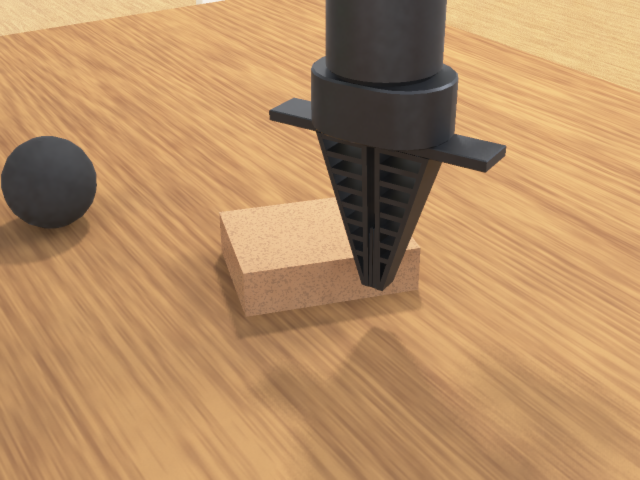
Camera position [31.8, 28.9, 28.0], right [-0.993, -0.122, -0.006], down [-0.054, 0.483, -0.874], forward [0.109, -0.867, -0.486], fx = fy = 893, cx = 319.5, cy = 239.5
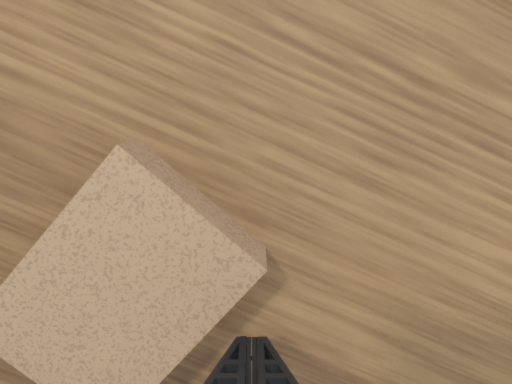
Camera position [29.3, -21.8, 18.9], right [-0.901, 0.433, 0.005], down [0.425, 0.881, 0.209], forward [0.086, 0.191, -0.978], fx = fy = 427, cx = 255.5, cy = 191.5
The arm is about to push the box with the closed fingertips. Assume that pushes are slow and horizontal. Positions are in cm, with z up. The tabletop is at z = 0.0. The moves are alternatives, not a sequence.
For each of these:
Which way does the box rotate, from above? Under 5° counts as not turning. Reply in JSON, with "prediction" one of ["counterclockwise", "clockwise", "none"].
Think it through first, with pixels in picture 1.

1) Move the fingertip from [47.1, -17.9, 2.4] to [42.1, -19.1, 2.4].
Center of mass: [316, 249]
Path: [167, 221] to [252, 216]
Looking along the push, its line passes 2.9 cm left of the center of mass.
Pushing on the left turns it clockwise.
Answer: {"prediction": "clockwise"}

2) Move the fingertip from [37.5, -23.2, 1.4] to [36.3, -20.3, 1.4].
Center of mass: [316, 249]
Path: [333, 205] to [347, 227]
Looking along the push, its line passes 2.7 cm left of the center of mass.
Pushing on the left turns it clockwise.
Answer: {"prediction": "clockwise"}

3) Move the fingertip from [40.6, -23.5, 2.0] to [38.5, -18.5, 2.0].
Center of mass: [316, 249]
Path: [286, 191] to [307, 229]
Looking along the push, its line passes 0.1 cm right of the center of mass.
That leaves almost no lever to turn it.
Answer: {"prediction": "none"}

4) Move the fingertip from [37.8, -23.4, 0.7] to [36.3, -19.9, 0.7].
Center of mass: [316, 249]
Path: [329, 212] to [345, 238]
Looking along the push, its line passes 2.5 cm left of the center of mass.
Pushing on the left turns it clockwise.
Answer: {"prediction": "clockwise"}

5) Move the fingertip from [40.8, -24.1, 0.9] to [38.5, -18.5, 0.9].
Center of mass: [316, 249]
Path: [286, 202] to [309, 245]
The line of the push goes through the center of mass.
That leaves almost no lever to turn it.
Answer: {"prediction": "none"}
